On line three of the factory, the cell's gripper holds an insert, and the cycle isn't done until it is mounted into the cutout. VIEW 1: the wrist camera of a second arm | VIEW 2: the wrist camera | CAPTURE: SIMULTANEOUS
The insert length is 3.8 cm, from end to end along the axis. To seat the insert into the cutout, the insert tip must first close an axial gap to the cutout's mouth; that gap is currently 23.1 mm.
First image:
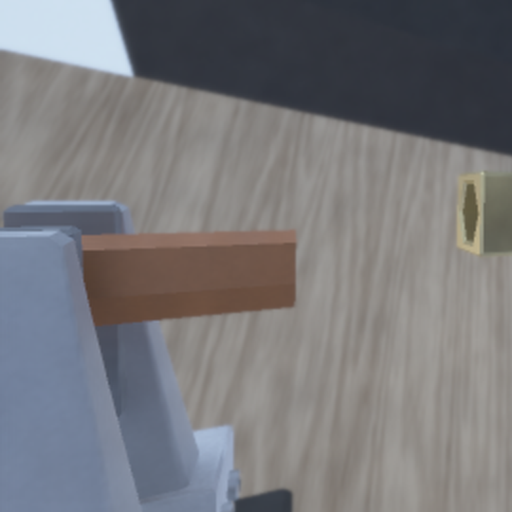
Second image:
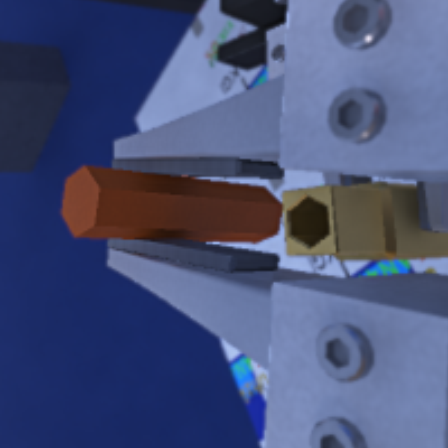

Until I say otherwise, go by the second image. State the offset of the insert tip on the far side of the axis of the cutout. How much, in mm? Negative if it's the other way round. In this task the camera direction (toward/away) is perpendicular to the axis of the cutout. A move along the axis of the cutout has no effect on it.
-7.1
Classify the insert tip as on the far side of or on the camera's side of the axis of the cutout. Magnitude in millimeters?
7.1 mm to the camera's side
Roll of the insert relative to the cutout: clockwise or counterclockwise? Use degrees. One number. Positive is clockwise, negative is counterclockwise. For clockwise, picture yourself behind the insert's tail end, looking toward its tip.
14.9
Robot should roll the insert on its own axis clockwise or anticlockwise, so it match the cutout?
anticlockwise
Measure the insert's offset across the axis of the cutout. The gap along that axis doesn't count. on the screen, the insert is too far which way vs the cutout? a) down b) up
b
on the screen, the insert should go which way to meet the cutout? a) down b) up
a
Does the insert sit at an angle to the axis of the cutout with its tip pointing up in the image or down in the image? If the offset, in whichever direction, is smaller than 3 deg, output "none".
none
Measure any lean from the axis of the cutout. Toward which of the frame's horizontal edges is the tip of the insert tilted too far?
Toward the bottom edge
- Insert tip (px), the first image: (295, 267)
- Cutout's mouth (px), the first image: (468, 212)
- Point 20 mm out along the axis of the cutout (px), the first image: (322, 213)
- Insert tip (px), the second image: (260, 214)
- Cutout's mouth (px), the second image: (307, 221)
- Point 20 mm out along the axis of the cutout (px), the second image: (241, 220)
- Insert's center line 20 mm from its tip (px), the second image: (176, 208)
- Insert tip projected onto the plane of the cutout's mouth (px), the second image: (338, 216)
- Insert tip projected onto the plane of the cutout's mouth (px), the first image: (468, 258)
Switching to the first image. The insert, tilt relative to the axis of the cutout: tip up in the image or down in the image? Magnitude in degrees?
0.2 deg up
